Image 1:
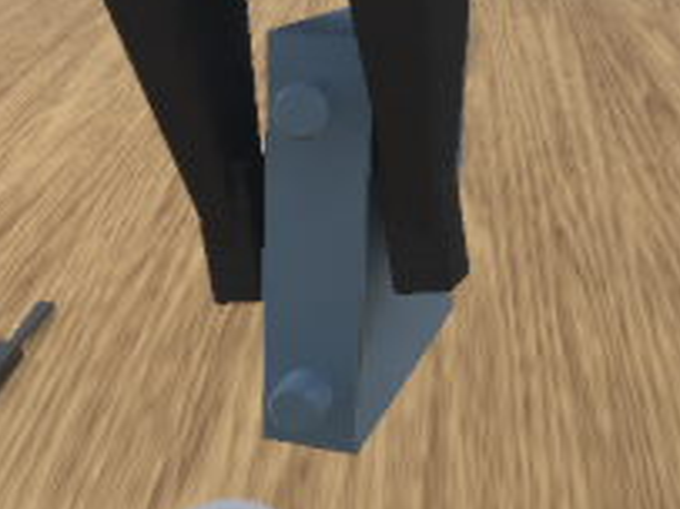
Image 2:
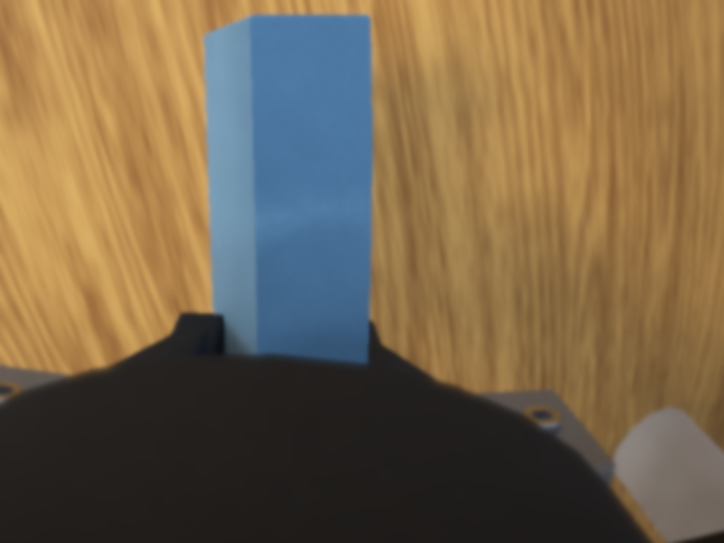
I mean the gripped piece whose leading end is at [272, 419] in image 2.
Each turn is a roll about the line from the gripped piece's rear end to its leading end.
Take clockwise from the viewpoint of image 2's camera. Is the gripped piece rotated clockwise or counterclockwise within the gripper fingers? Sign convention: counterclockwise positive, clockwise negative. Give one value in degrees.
12.3
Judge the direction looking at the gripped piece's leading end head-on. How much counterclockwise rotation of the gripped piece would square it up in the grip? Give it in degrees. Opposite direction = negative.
12.3
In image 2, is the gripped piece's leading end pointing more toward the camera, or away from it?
away
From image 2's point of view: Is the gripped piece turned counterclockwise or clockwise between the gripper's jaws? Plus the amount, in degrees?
12.3° counterclockwise
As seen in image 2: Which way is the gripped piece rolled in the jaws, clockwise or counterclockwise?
counterclockwise
